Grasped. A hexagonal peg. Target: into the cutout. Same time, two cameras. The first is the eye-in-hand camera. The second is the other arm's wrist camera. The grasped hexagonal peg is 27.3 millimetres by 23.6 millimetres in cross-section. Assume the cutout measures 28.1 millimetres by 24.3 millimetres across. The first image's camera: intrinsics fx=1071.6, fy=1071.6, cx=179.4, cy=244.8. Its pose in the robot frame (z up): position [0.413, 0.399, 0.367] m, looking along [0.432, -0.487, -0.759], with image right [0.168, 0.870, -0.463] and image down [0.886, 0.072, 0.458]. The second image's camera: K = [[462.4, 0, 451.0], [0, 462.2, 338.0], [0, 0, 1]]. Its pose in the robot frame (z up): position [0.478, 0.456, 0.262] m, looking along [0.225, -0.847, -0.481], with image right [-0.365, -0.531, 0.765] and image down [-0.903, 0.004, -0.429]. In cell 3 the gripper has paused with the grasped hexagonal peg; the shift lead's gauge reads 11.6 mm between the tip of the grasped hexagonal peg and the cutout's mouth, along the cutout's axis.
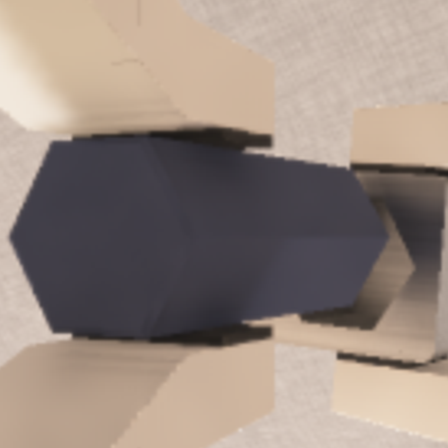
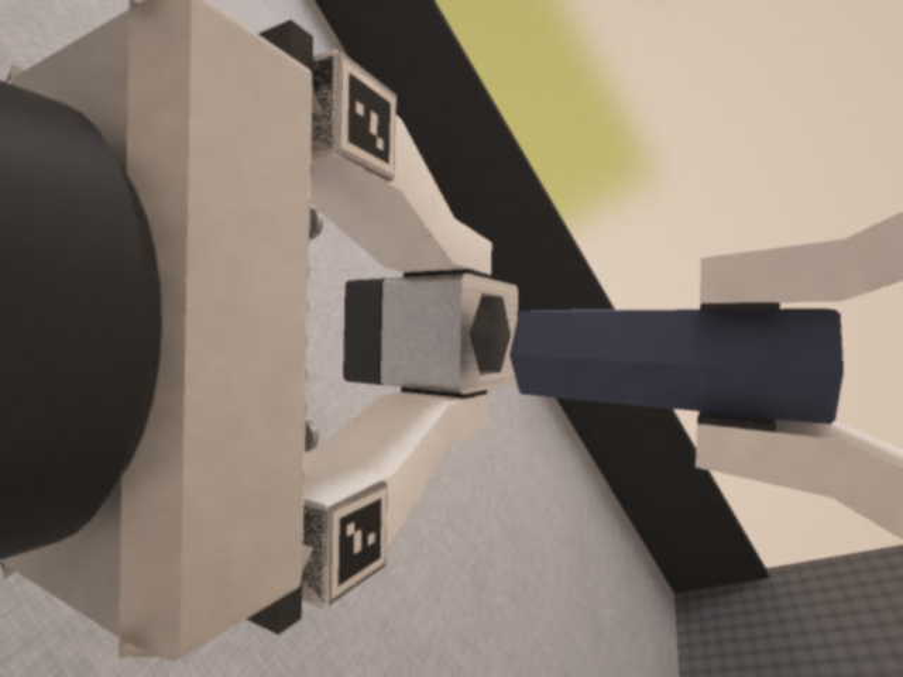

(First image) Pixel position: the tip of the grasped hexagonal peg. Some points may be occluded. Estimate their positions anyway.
[317, 236]
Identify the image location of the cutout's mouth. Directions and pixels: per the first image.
[341, 261]
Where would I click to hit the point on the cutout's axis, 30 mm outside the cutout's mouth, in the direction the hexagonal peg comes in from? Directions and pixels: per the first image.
[274, 265]
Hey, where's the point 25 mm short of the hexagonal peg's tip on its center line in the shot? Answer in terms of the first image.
[256, 237]
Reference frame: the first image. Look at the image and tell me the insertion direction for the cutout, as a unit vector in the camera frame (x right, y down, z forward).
[0.49, -0.01, 0.87]
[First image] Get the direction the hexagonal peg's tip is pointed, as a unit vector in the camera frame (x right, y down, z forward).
[0.49, -0.01, 0.87]
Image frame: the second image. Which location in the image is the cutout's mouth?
[491, 334]
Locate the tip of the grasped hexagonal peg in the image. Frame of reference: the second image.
[527, 350]
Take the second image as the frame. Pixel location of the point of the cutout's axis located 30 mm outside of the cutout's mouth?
[589, 336]
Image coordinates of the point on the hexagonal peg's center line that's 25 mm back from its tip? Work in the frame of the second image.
[614, 354]
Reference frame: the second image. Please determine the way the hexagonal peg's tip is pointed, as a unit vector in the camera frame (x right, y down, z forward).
[-0.85, -0.03, 0.53]
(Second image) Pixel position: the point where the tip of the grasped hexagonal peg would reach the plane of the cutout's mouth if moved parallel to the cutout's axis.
[492, 349]
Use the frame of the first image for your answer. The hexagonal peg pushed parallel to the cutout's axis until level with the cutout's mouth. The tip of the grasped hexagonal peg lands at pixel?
[340, 236]
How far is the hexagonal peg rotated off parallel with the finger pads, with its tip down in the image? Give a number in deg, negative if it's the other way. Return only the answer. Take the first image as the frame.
0
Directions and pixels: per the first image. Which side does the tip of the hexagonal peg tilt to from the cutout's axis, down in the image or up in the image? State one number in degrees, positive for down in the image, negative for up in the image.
0
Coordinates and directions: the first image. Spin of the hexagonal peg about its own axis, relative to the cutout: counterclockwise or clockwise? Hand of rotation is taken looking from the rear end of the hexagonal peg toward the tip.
counterclockwise
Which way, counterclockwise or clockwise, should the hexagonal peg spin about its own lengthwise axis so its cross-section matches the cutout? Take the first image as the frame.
clockwise
